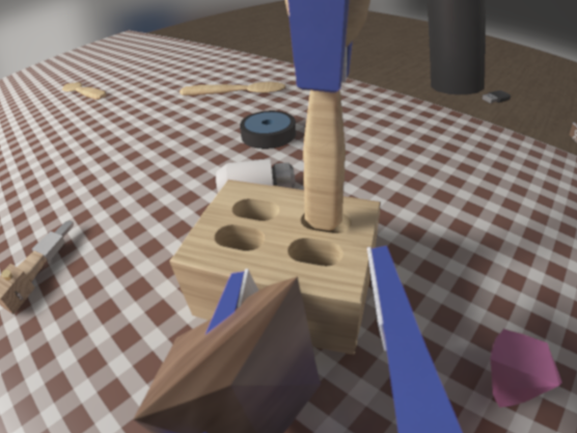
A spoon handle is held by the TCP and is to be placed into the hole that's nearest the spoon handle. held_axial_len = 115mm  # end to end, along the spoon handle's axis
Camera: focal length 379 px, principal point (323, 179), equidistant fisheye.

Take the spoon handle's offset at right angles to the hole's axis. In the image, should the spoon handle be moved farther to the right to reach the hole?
Yes
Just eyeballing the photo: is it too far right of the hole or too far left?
It's too far left.
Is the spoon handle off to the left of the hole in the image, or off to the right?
It's off to the left.
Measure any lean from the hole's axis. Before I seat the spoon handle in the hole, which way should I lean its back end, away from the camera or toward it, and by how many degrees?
Toward the camera, by 2 degrees.
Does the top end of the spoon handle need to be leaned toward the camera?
Yes
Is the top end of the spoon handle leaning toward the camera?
No
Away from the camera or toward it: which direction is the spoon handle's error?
Toward the camera.
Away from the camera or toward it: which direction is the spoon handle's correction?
Away from the camera.
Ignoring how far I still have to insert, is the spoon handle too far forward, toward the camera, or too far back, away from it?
It's too far forward.
